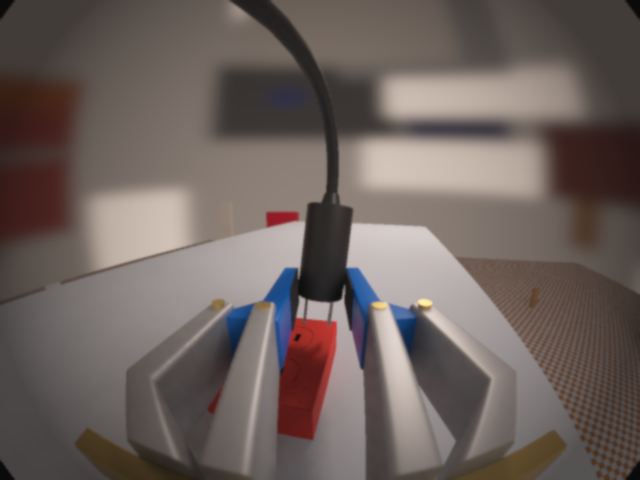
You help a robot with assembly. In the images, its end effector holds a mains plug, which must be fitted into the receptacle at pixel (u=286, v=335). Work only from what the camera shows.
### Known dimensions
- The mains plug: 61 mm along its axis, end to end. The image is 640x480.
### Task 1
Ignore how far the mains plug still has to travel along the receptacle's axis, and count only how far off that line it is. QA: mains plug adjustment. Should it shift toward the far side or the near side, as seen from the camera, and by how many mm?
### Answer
Far side, 2 mm
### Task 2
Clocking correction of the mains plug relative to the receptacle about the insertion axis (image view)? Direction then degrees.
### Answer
CW 10.2 deg
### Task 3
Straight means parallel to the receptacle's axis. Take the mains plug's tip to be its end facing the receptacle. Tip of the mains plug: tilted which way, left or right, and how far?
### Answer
7.2° to the left
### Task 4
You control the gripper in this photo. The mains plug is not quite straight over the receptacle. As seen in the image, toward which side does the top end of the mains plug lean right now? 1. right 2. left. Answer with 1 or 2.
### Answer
1
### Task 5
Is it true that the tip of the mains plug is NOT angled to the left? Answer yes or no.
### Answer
no
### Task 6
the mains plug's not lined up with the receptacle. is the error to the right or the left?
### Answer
to the right
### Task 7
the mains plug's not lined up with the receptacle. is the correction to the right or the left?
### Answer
to the left
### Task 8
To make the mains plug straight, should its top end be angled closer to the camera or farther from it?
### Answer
It should be angled closer to the camera.
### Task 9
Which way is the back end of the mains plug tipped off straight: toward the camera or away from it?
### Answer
The back end is tipped away from the camera.
